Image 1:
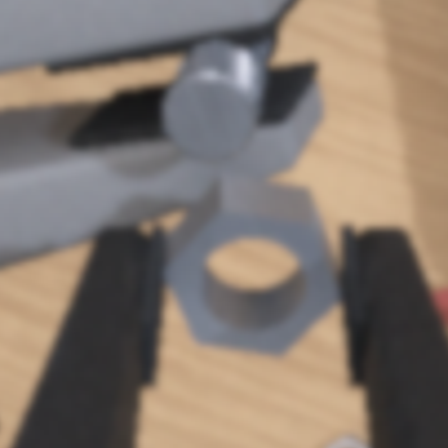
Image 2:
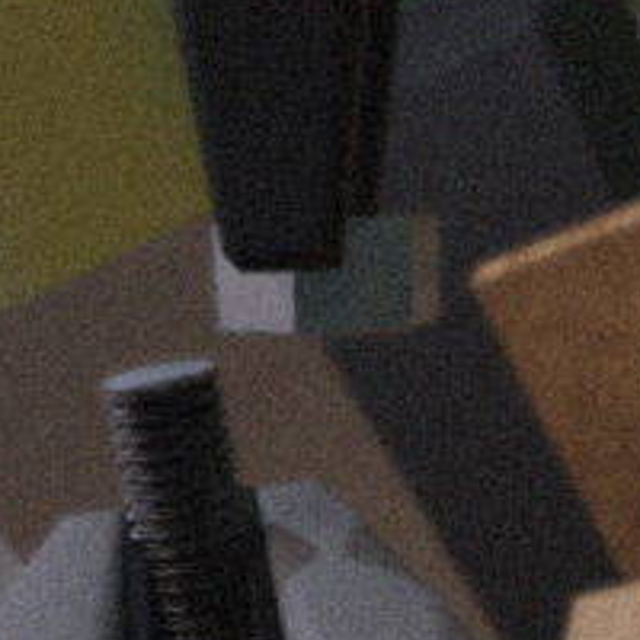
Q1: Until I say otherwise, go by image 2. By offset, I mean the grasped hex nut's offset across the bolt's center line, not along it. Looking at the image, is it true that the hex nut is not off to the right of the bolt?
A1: No
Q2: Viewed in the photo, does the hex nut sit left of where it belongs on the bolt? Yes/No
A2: No
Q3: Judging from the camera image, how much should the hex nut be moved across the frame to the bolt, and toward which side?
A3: 14 mm toward the left
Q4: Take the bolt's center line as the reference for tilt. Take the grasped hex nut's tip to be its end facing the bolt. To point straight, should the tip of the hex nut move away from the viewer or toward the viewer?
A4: away
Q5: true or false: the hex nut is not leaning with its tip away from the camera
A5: true
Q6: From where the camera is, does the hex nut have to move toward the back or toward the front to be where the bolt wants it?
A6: front
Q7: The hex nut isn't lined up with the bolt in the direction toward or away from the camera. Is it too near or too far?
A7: Too far
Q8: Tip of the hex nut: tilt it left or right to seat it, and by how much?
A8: Right by 6°
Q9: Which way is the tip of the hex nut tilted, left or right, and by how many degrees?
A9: Left, 6 degrees
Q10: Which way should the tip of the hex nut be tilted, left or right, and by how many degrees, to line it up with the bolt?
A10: Right, 6 degrees
